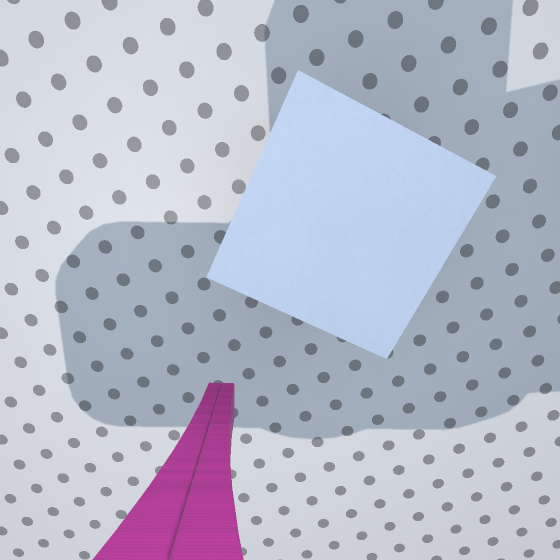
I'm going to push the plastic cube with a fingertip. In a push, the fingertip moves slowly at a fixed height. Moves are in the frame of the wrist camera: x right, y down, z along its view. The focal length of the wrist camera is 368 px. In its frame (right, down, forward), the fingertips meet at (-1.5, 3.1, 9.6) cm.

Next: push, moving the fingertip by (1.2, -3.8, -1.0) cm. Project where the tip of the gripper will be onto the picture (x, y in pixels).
(266, 247)

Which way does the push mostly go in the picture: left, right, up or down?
up

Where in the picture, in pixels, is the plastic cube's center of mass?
(331, 219)

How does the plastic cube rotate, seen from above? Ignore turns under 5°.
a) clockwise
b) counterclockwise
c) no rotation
a
